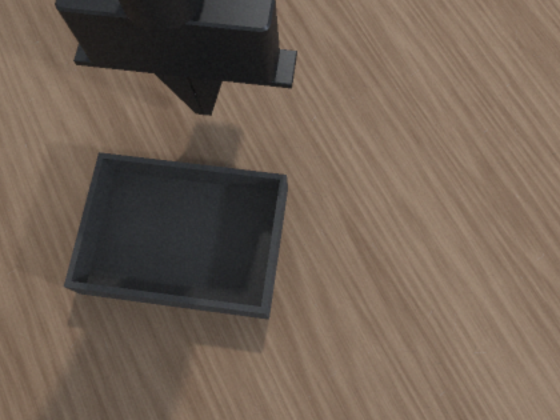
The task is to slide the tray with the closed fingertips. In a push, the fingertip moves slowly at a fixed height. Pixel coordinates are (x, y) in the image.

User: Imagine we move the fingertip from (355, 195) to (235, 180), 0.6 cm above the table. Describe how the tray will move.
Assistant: It slides, and turns counterclockwise by about 20° (seen from above).

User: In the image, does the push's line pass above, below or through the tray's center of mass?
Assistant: Above it

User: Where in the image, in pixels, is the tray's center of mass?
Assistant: (184, 236)

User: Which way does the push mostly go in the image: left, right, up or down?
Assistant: left
